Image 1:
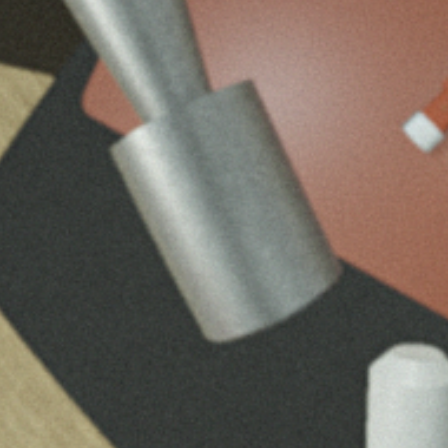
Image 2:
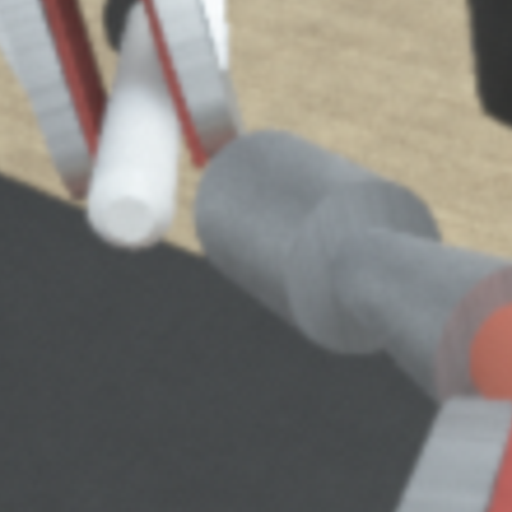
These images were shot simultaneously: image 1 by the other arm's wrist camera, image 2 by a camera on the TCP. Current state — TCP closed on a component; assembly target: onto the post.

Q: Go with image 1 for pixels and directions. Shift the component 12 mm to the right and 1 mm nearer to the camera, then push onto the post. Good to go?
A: Not yet. Swing the component's tail end 27° to the right and 3° further from the camera, pivoting on its leading end. Then make that move, and push it straight on.
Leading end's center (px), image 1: [274, 303]
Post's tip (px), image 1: [416, 353]
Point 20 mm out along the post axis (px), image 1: [429, 119]
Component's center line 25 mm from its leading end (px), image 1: [149, 43]
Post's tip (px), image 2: [129, 219]
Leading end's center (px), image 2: [264, 206]
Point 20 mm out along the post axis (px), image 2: [112, 354]
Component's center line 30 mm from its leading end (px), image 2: [454, 319]
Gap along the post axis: 4 mm
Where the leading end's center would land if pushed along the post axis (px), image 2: [263, 185]
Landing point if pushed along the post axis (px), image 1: [274, 343]
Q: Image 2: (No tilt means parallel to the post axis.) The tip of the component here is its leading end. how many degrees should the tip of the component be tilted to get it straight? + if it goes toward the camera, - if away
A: +15°
